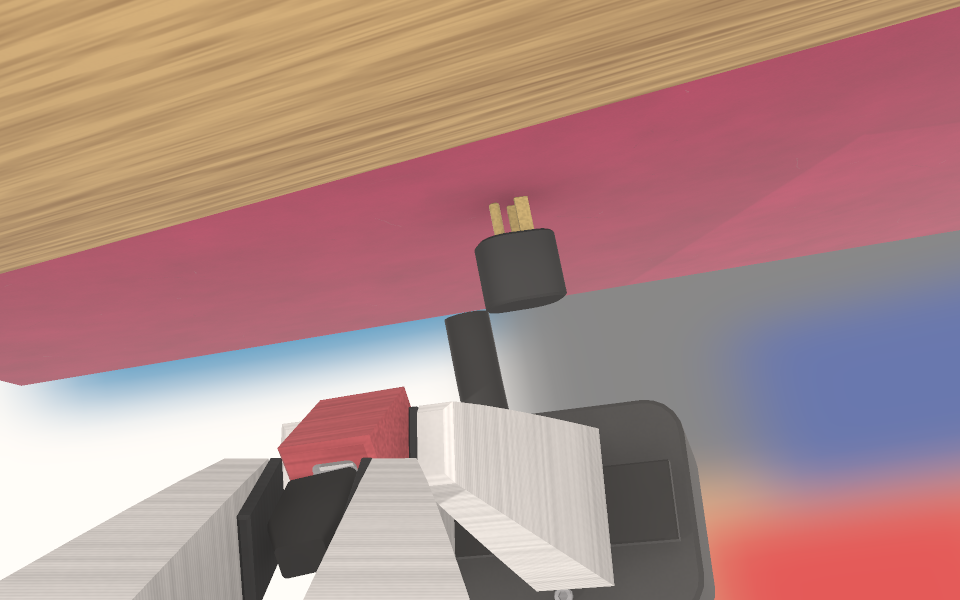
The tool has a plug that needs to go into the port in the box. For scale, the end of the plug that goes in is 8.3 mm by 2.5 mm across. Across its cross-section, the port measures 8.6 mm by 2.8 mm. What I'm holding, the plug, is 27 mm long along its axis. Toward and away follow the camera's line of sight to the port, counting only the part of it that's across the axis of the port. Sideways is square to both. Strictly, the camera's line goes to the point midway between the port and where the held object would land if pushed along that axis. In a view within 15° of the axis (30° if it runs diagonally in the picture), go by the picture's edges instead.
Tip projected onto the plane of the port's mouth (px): (342, 465)
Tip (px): (334, 475)
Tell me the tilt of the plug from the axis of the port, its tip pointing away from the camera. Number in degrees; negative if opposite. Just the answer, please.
15
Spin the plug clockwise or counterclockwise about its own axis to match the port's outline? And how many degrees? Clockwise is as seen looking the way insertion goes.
2° counterclockwise
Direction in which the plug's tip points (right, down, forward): [0.00, -0.23, 0.97]
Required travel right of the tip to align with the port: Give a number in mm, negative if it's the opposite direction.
-1
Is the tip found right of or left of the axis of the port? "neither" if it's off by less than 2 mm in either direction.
neither
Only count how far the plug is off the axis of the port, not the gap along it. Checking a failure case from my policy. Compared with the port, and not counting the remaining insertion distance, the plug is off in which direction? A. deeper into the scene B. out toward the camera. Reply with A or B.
B
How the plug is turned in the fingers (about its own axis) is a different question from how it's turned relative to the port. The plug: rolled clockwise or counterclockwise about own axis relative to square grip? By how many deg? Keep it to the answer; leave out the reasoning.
14° counterclockwise
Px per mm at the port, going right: 5.8
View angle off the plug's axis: 26°
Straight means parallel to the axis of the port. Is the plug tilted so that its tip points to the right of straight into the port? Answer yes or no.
no
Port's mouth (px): (334, 469)
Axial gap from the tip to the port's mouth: 3 mm
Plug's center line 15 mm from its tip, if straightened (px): (295, 528)
